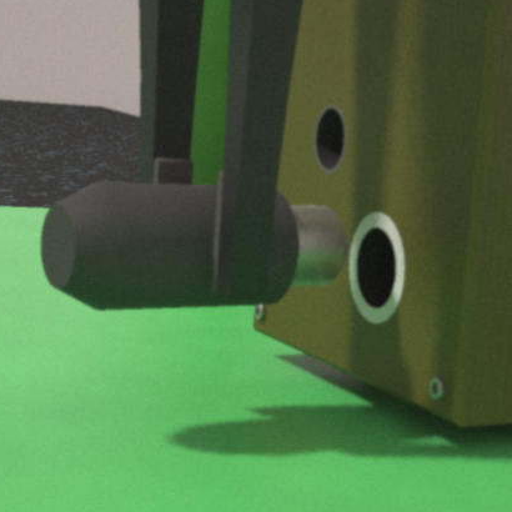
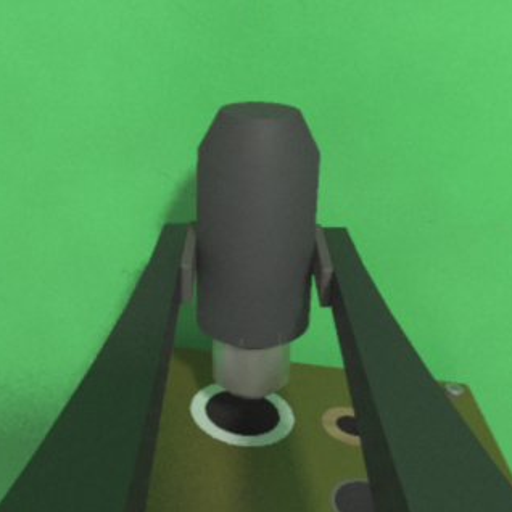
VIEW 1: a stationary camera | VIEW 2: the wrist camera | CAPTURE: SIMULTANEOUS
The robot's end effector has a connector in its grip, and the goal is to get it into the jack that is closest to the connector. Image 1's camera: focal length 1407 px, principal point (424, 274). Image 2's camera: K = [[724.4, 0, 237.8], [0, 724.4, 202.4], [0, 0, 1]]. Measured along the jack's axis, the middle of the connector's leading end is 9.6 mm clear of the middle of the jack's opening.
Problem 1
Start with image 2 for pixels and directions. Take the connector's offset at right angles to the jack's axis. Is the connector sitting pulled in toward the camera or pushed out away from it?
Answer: Pulled in toward the camera, 4.0 mm.

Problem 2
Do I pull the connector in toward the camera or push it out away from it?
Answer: Push it out away from the camera, 4.0 mm.

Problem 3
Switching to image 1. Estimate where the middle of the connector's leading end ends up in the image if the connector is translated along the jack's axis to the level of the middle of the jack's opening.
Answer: (377, 246)

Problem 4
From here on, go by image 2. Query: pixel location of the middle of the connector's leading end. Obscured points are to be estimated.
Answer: (250, 383)

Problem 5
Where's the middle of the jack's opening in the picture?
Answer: (242, 412)

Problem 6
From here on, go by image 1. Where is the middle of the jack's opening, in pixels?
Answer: (376, 267)

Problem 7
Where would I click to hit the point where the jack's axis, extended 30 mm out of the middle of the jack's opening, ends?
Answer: (228, 267)

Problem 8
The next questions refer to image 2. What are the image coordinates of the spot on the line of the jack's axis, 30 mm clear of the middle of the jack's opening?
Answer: (264, 278)

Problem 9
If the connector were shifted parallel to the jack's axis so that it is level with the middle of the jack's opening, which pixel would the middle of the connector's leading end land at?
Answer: (243, 424)

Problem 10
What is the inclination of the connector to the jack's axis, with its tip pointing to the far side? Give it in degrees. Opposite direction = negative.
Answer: +1

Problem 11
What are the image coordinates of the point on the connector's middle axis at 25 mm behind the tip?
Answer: (254, 264)

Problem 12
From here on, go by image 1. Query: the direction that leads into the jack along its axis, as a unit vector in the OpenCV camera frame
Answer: [0.85, 0.00, 0.52]

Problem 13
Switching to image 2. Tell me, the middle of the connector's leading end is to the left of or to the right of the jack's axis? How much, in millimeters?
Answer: right, 0.6 mm

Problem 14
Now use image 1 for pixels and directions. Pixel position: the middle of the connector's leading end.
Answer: (331, 245)

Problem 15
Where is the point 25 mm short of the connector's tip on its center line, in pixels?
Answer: (212, 246)

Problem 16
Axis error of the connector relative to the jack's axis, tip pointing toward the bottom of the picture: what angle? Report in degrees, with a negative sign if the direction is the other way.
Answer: -1

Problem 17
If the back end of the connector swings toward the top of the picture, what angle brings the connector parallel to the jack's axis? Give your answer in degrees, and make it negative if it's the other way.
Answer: +1
